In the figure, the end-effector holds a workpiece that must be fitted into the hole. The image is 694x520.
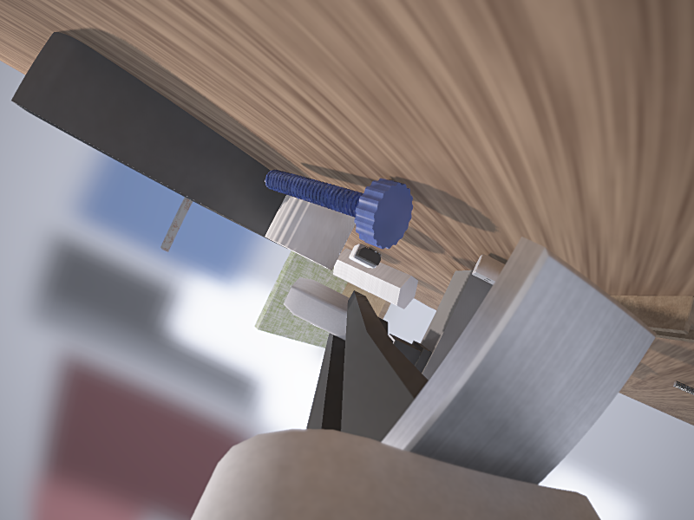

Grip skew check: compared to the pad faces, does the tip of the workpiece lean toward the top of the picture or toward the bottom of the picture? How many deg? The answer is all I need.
2 degrees up
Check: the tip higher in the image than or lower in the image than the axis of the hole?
Higher
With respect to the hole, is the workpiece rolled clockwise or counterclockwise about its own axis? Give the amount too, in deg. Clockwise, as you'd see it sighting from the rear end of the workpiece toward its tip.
16 degrees clockwise
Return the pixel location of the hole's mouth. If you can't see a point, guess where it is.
x=387, y=345
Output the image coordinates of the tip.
x=384, y=336
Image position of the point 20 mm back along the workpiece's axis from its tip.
x=344, y=316
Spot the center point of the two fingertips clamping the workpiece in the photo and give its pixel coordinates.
x=346, y=314
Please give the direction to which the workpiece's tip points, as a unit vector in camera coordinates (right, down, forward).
[0.89, 0.45, 0.00]
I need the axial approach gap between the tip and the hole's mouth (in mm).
6.7
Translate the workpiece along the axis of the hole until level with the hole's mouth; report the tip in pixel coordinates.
x=397, y=342
